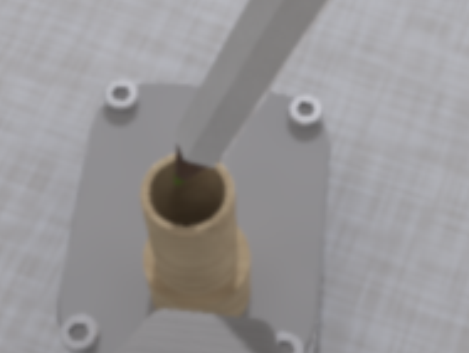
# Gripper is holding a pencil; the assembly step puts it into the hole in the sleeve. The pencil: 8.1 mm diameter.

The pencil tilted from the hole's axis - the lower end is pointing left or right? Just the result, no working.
Left
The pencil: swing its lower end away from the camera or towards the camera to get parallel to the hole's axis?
Towards
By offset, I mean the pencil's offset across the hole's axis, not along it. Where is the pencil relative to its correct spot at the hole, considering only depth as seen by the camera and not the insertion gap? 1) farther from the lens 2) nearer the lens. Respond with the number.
1
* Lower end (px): [176, 182]
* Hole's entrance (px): [187, 191]
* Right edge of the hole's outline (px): [225, 186]
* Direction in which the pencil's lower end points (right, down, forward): [-0.37, 0.36, 0.86]
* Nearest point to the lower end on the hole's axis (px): [187, 190]
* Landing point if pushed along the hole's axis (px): [176, 183]
